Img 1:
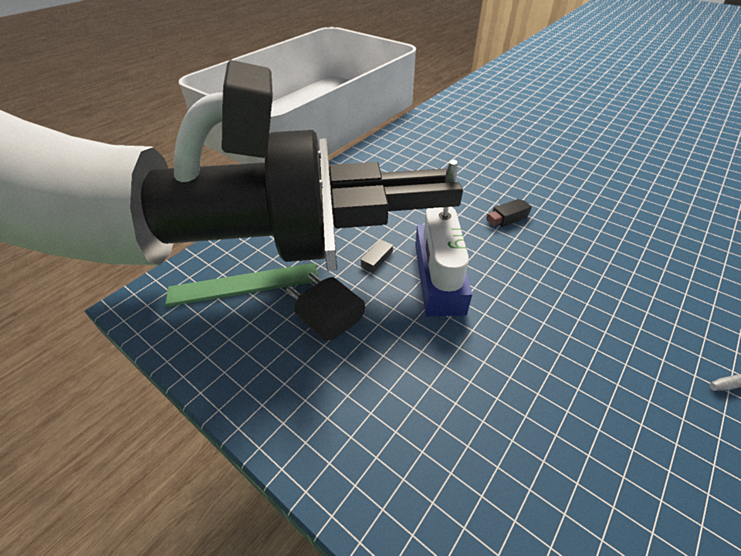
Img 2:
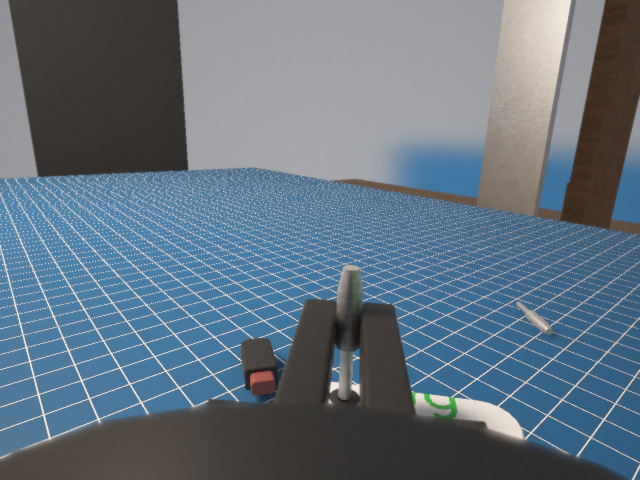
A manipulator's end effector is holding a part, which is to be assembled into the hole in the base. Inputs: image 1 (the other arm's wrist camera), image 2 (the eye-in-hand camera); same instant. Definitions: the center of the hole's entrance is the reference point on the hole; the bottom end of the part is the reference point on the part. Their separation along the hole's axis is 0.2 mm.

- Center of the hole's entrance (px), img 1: [445, 215]
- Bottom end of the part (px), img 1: [444, 215]
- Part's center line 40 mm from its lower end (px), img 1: [452, 165]
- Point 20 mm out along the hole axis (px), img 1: [448, 191]
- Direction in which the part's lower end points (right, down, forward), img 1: [0.00, 0.69, 0.72]
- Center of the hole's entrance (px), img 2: [344, 397]
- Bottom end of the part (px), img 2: [344, 397]
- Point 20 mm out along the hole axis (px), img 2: [347, 339]
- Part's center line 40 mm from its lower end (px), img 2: [351, 275]
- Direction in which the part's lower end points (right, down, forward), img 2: [-0.03, 0.96, 0.27]
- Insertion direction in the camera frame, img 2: [-0.03, 0.96, 0.27]
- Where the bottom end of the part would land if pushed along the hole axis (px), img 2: [344, 397]
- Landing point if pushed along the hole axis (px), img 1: [444, 215]
